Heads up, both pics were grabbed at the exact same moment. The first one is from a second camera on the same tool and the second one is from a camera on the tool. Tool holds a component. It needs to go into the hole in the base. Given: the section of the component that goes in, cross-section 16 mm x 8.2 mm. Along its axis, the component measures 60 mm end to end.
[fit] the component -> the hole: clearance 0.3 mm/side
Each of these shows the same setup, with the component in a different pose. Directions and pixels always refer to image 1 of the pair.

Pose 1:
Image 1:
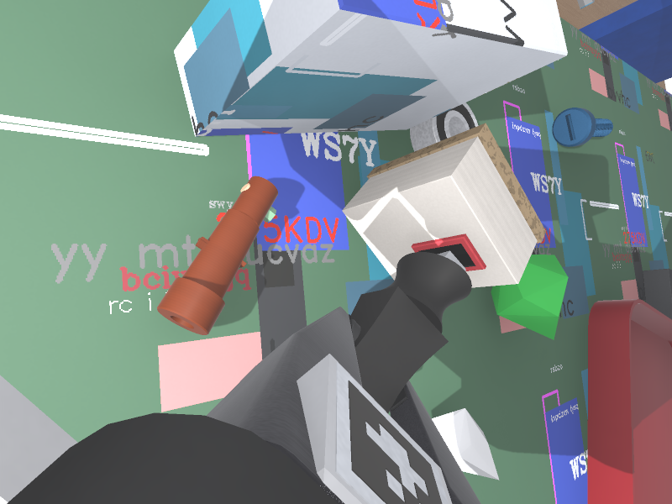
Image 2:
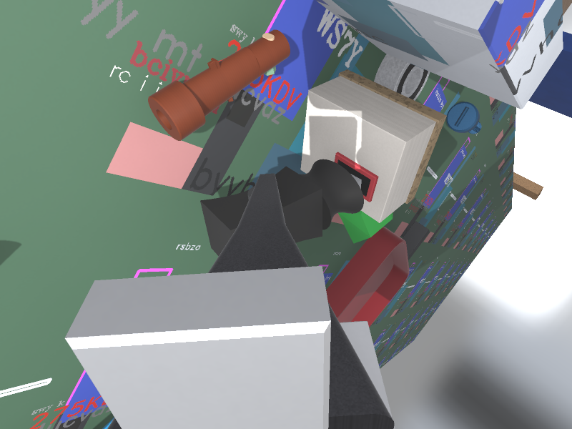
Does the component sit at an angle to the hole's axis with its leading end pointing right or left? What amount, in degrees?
right, 6 degrees
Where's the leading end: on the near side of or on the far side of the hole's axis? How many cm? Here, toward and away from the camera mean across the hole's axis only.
far side, 0.01 cm
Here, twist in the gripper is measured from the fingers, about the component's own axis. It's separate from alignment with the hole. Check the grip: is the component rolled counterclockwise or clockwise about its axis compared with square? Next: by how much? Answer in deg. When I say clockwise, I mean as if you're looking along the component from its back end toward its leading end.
0 degrees
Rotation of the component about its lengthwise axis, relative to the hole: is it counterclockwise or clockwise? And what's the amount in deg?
counterclockwise, 12 degrees
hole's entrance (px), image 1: (445, 258)

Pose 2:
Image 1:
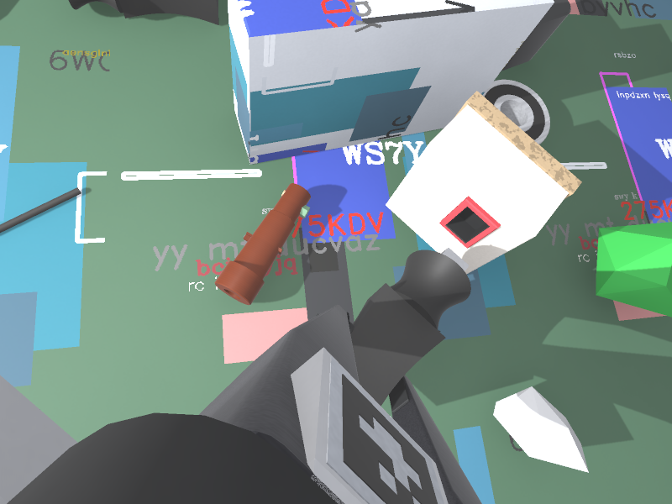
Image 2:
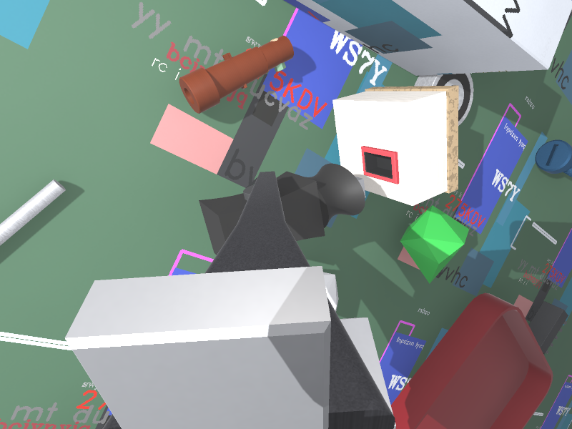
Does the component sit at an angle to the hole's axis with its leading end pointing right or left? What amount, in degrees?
0 degrees
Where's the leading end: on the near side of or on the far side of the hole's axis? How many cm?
near side, 0.27 cm
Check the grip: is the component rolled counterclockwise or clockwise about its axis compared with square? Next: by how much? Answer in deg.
counterclockwise, 15 degrees
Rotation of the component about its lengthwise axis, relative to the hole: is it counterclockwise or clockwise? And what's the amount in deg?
counterclockwise, 1 degree
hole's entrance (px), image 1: (466, 225)

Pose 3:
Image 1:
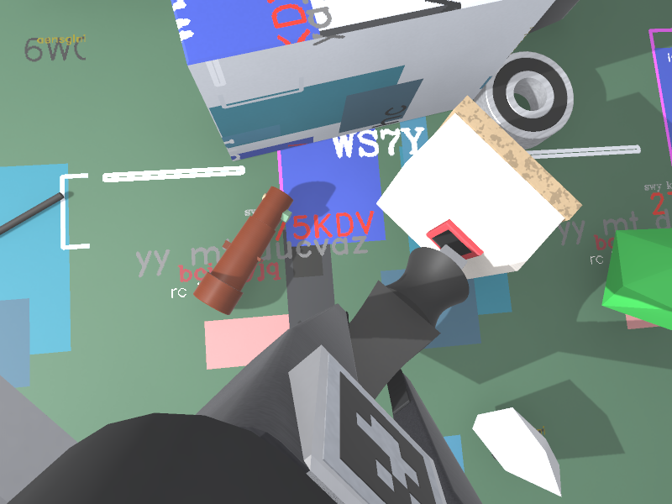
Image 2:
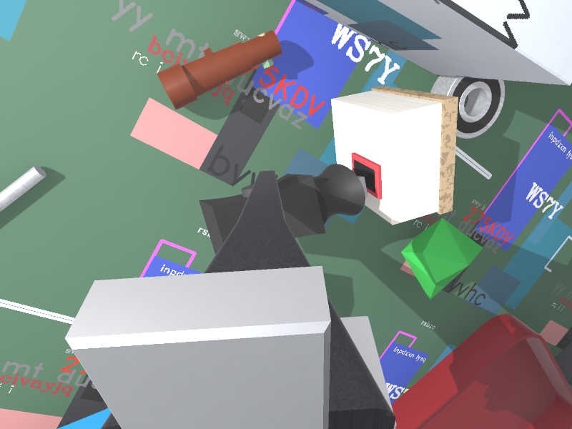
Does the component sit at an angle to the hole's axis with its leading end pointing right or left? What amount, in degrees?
left, 1 degree
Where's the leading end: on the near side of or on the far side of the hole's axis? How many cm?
far side, 0.20 cm
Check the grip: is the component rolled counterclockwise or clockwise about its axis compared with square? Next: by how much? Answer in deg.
counterclockwise, 24 degrees
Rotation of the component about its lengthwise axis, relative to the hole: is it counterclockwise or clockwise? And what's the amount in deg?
counterclockwise, 13 degrees
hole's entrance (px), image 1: (450, 244)
